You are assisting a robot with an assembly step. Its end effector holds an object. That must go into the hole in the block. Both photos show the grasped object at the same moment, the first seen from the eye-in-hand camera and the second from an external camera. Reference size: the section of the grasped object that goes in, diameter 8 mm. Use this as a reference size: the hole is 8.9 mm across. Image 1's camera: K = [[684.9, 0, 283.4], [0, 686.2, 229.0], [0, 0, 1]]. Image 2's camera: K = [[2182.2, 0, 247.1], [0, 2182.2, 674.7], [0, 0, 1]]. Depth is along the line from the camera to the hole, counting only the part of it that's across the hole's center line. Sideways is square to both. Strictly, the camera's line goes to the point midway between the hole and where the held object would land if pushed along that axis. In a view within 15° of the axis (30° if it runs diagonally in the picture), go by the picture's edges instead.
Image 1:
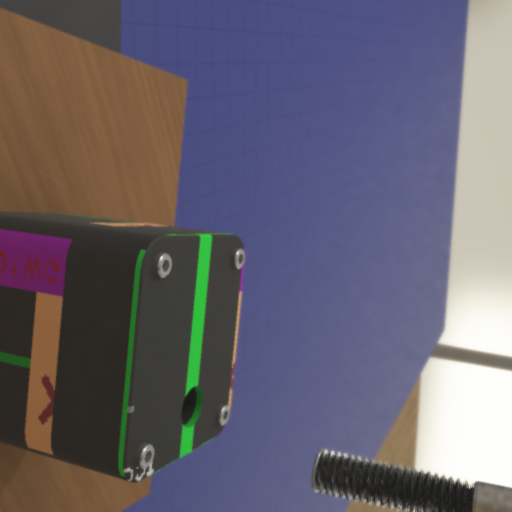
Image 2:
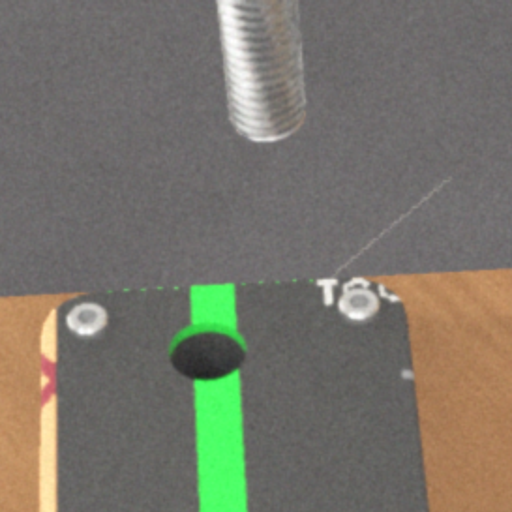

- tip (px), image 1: [317, 470]
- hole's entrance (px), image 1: [192, 406]
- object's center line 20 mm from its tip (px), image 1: [426, 493]
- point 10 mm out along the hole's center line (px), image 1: [233, 416]
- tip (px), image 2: [267, 116]
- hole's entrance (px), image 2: [207, 351]
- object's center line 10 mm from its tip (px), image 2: [261, 42]
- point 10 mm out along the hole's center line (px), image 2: [203, 291]
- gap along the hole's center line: 32.0 mm
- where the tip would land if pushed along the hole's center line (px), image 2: [274, 326]
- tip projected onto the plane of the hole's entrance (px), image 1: [171, 431]

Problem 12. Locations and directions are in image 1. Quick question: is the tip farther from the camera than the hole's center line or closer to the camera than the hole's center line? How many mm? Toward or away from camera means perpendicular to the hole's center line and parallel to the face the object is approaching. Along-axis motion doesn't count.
6.2 mm closer

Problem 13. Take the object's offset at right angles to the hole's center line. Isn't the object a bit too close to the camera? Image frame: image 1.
Yes

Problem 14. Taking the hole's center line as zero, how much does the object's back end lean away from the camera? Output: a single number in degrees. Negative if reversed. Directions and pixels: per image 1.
2

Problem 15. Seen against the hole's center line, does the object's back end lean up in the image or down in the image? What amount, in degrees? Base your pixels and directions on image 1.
2° up

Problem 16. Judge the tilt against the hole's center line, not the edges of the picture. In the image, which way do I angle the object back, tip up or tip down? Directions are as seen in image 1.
Tip up

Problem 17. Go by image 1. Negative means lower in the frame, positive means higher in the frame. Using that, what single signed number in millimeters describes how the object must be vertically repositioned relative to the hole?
+5.8 mm

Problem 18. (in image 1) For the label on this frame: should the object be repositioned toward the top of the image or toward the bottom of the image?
Top
